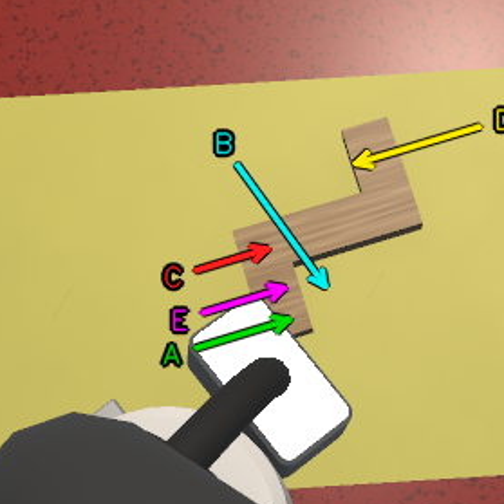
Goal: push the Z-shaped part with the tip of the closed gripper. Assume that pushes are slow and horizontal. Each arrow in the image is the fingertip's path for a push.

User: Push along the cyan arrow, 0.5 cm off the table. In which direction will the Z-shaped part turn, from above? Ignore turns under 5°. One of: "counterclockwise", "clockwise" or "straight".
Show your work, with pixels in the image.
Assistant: The push goes from (237, 164) to (325, 286).
In the image, it goes mostly down.
The center of mass is at (327, 230).
The push's line passes left of the center of mass.
Pushing down, left of the center of mass, turns it counterclockwise.
Answer: counterclockwise
